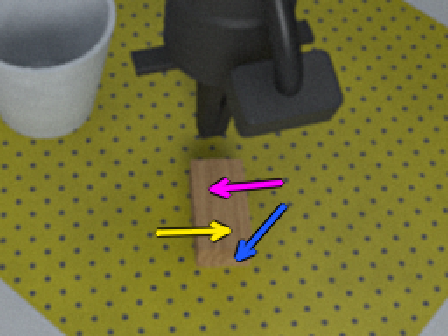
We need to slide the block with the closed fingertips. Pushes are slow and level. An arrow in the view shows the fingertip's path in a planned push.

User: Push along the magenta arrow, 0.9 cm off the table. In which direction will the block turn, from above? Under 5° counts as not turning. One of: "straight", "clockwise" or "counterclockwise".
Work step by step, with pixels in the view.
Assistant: The push goes from (280, 182) to (212, 189).
In the view, it goes mostly left.
The center of mass is at (219, 212).
The push's line passes above the center of mass.
Pushing left, above the center of mass, turns it counterclockwise.
Answer: counterclockwise
